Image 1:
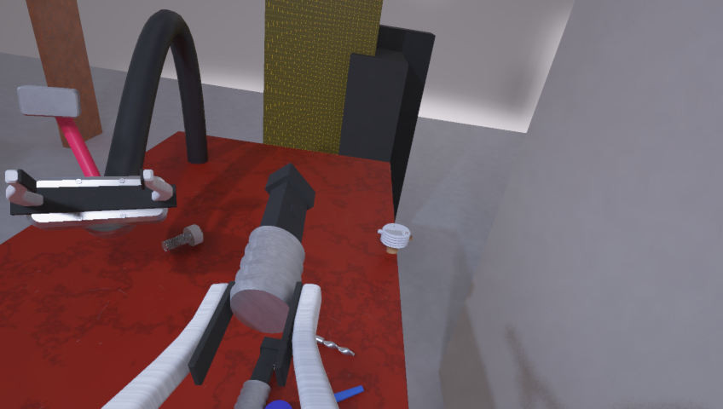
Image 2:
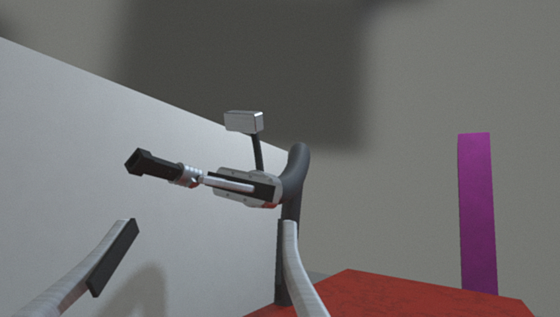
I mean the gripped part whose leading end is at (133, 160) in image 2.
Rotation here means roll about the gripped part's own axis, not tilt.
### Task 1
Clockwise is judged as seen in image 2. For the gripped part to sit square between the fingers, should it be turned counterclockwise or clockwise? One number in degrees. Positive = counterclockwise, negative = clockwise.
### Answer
31
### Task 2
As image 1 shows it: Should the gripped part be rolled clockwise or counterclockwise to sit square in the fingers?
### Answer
Clockwise
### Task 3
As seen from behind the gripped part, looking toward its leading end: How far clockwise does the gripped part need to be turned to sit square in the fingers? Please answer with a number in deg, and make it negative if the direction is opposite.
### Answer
31
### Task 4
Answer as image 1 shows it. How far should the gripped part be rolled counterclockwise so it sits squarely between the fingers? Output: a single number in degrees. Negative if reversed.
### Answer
-31
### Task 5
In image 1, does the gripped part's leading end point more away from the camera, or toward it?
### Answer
Away
